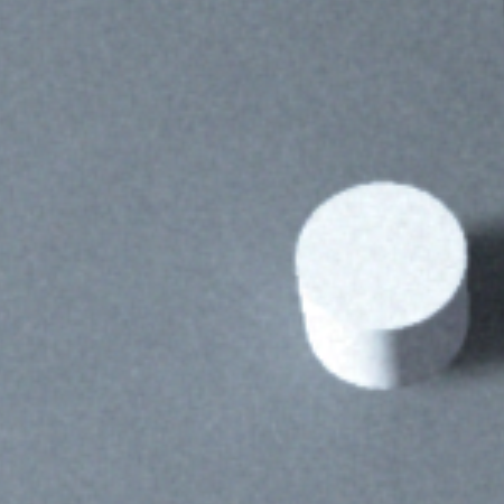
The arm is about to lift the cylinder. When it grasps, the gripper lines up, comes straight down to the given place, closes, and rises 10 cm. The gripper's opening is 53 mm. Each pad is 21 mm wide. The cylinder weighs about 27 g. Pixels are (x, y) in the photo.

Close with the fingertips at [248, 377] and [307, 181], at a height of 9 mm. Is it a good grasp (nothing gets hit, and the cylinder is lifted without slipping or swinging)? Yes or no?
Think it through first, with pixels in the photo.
Way in: clear.
The fingers overlap it by 19 mm from their tips.
They meet a corner or a slope.
That's too steep for friction to hold.
Answer: No
